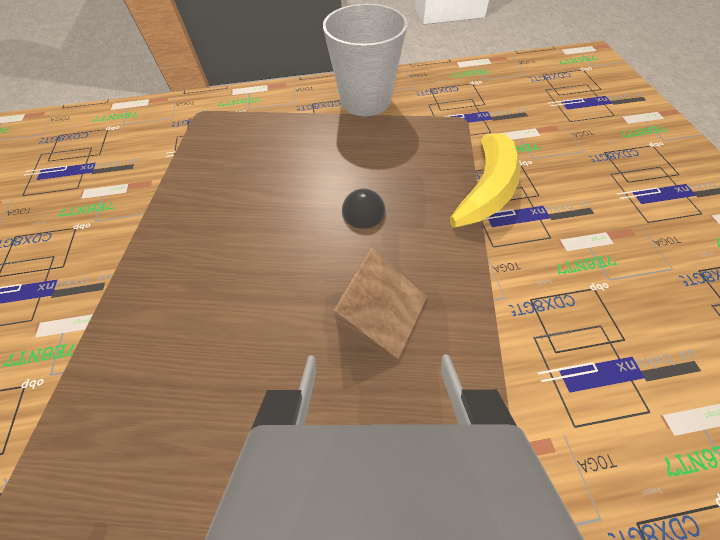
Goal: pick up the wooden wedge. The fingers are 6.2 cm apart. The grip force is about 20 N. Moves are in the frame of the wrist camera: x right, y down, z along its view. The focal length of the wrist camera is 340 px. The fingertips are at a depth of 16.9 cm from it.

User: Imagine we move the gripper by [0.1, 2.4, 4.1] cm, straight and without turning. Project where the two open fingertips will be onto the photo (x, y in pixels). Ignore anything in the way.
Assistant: [326, 385] and [427, 384]

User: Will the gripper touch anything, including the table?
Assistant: No.
